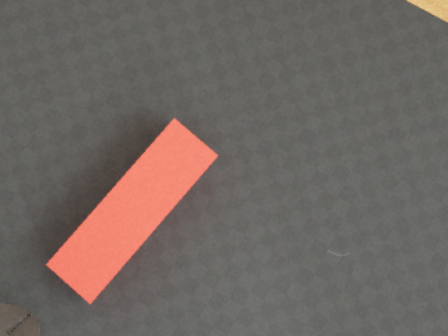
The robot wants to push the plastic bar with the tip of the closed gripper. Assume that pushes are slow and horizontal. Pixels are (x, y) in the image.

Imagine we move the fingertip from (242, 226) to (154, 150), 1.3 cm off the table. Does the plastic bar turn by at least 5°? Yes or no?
Yes
